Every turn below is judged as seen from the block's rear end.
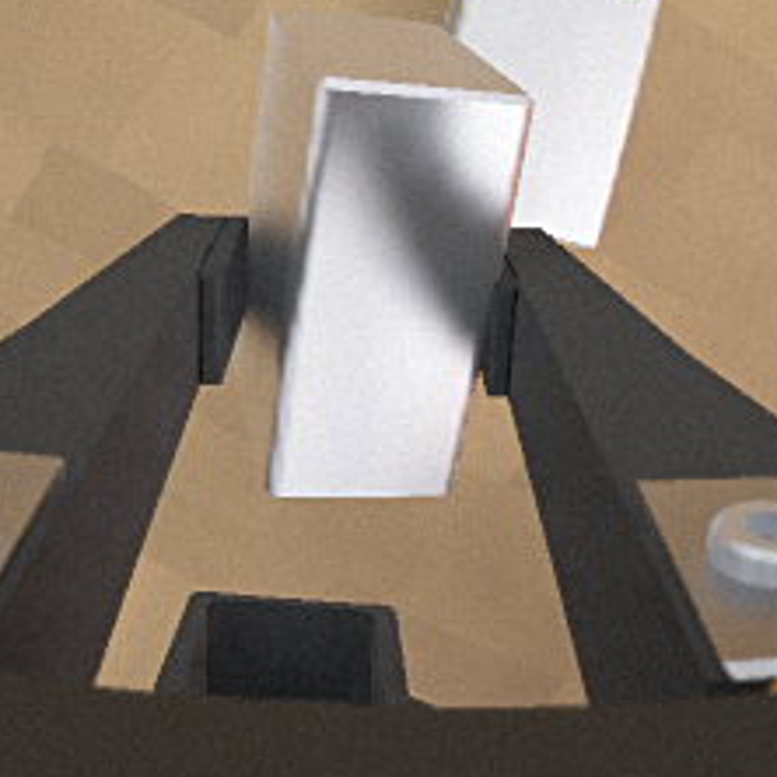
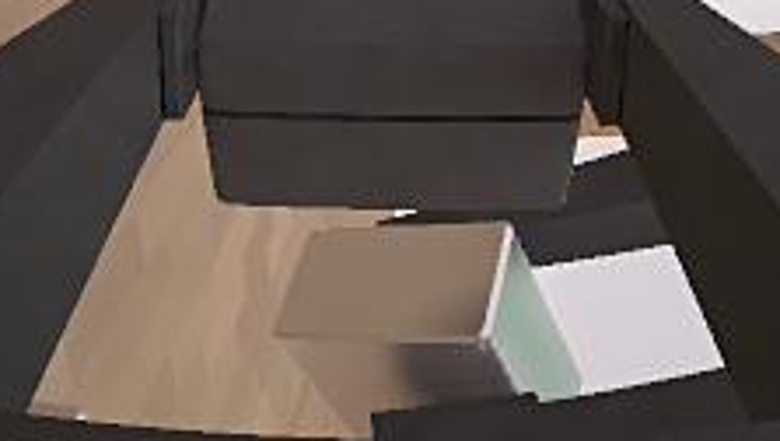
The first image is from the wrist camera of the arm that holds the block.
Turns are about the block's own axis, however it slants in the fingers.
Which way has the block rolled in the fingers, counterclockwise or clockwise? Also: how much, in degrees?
13 degrees counterclockwise
